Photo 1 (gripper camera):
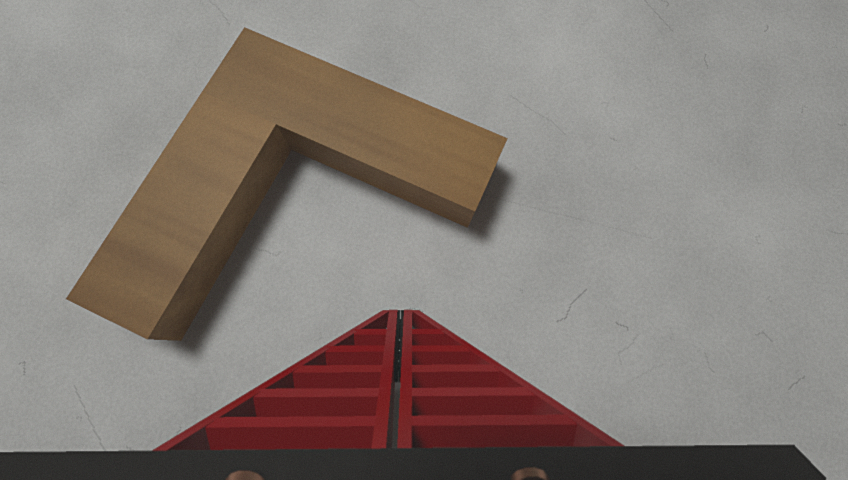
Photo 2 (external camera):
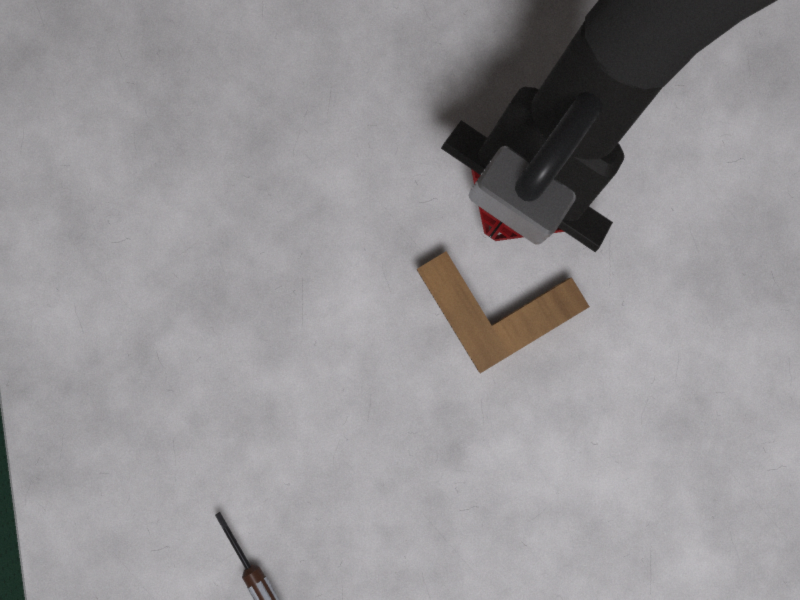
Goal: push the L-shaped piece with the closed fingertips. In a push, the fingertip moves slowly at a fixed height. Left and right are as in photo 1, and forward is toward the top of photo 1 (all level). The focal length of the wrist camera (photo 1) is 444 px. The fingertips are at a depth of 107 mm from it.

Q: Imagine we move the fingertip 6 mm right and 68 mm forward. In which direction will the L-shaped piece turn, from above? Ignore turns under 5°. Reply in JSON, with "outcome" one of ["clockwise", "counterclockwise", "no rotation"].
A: {"outcome": "counterclockwise"}
